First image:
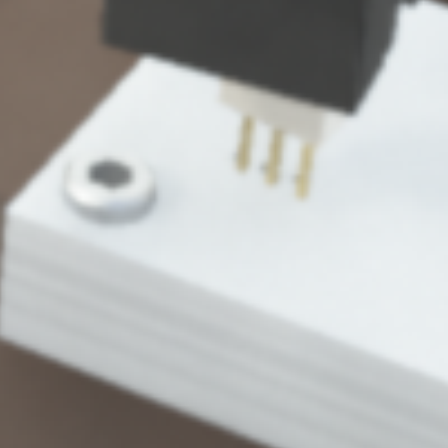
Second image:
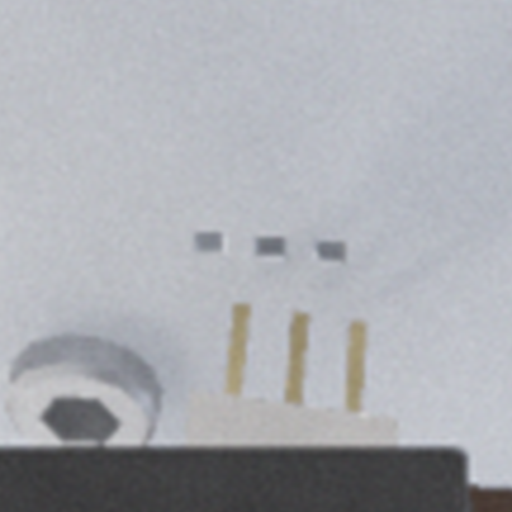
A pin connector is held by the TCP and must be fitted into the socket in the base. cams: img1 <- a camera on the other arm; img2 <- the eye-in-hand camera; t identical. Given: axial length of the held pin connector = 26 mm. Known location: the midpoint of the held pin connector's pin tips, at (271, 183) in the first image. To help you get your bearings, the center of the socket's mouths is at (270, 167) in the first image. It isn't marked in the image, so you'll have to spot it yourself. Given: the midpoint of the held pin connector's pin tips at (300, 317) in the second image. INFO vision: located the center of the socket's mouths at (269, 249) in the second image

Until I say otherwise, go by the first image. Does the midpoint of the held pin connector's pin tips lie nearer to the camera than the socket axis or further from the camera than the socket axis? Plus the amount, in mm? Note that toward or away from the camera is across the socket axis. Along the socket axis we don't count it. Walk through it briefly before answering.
The first image: tip at (271, 183), socket at (270, 167)
The second image: tip at (300, 317), socket at (269, 249)
Let g be the gap along the axis, d the offset away from the first image's camera, and s the offset to the right in the first image
s ≈ 0.3 mm
In the first image it looks -1.1 mm out along the axis: 0.8 g + 0.6 d = -1.1
In the second image it looks 2.8 mm out along the axis: 0.72 g - 0.63 d - 0.29 s = 2.8
Solving: g = 1.1 mm, d = -3.3 mm
Final answer: Nearer, 3.3 mm
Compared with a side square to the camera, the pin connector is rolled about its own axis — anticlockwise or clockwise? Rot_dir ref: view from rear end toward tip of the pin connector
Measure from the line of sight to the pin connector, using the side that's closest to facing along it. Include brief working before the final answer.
Across its tip, its midline runs from (237, 167) to (305, 198)
Square to the camera, that would run from (231, 177) to (311, 188)
So it's rolled about 26° clockwise
Final answer: Clockwise
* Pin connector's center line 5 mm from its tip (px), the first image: (279, 128)
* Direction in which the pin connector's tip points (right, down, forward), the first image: [-0.03, 0.81, 0.59]
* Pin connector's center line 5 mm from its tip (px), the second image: (292, 406)
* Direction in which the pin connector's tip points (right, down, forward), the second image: [0.00, -0.84, 0.54]
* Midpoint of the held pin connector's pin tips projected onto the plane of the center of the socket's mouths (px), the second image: (301, 299)
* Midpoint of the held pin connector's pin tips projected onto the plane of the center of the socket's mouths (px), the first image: (270, 194)
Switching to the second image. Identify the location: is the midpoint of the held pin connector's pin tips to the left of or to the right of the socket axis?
Right
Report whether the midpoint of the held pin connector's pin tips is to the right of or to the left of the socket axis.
Right
